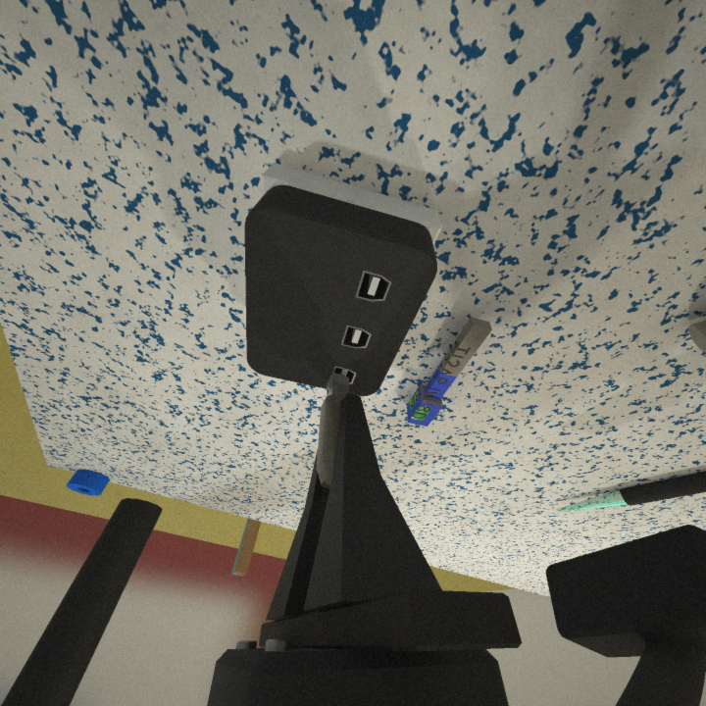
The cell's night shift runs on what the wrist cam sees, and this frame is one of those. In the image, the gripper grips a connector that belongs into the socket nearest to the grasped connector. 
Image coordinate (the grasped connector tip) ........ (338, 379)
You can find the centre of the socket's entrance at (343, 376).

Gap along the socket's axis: 0.5 mm
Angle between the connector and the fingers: 0°
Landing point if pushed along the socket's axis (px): (338, 378)
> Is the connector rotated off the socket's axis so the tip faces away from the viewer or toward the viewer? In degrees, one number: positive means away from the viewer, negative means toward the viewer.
-1
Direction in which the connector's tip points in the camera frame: [-0.02, -0.73, 0.69]
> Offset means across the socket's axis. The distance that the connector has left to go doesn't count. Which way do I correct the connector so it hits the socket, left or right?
right
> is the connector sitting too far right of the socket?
no
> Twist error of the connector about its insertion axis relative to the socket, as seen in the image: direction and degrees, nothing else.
clockwise 7°
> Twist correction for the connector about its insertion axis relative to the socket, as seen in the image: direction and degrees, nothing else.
counterclockwise 7°
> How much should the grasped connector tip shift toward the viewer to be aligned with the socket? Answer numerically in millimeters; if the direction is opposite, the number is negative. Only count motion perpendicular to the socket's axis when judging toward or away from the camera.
2.0
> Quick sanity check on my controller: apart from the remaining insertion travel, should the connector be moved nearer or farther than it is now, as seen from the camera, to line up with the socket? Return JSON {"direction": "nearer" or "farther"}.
{"direction": "nearer"}
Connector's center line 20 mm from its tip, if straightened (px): (331, 421)
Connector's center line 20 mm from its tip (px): (337, 422)
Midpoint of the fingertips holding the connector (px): (339, 411)
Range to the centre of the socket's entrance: 12.4 cm
